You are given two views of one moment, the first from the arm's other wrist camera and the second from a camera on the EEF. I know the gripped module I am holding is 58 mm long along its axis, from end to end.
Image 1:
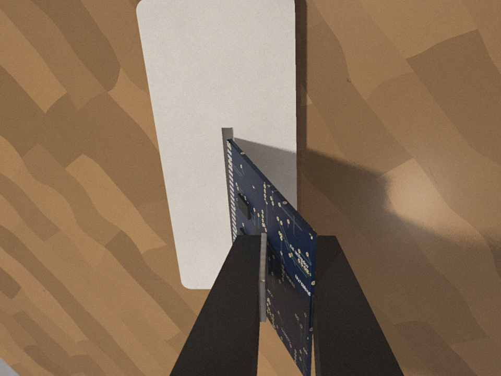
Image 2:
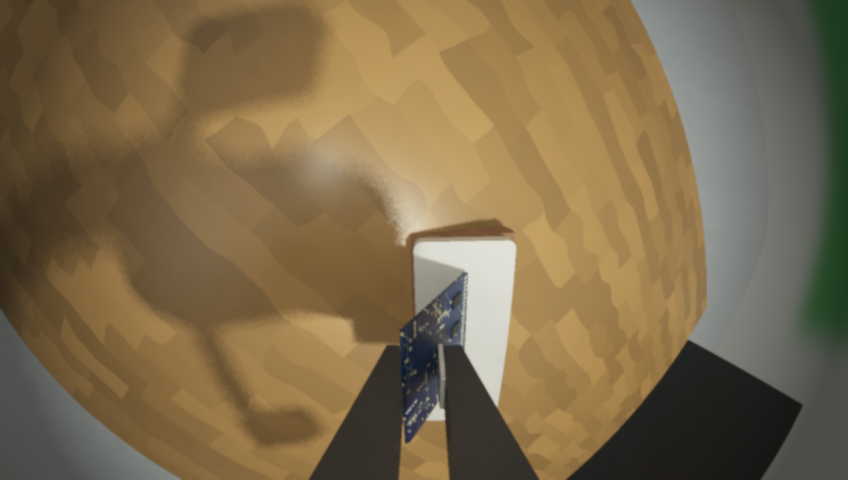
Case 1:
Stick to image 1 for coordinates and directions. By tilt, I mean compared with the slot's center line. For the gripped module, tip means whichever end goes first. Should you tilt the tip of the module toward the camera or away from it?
toward
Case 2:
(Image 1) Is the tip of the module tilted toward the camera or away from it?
away
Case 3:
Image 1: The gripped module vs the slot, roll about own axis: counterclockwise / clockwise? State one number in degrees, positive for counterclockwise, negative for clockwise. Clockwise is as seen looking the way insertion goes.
-1.0
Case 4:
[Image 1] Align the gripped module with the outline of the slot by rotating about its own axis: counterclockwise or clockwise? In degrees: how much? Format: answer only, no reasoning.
1.0 deg counterclockwise
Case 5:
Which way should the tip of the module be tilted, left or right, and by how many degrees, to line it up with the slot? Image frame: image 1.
Right, 26.0 degrees
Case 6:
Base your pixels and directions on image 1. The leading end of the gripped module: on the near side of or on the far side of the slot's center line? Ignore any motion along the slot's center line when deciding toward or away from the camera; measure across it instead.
far side
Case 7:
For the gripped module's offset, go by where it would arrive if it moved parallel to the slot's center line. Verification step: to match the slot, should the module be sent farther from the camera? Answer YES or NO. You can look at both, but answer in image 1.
NO
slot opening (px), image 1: (233, 199)
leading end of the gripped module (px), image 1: (233, 206)
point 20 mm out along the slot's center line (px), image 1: (228, 232)
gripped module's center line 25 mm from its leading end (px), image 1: (261, 246)
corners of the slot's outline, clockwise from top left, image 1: (221, 127), (233, 127), (243, 260), (233, 260)
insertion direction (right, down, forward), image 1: [0.06, -0.52, 0.85]
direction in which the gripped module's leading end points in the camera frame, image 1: [-0.39, -0.48, 0.79]
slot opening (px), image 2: (462, 325)
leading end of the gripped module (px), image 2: (462, 323)
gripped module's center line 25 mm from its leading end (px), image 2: (442, 349)
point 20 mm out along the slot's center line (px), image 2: (467, 348)
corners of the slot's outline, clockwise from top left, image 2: (459, 272), (468, 272), (463, 369), (456, 369)
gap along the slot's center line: 1.8 mm
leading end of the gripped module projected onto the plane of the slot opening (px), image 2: (462, 321)
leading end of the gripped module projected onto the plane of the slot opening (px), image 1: (233, 203)
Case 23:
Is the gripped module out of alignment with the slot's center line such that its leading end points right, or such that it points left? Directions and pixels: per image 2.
right
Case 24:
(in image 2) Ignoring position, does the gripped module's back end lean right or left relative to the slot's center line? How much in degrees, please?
25.3 deg left
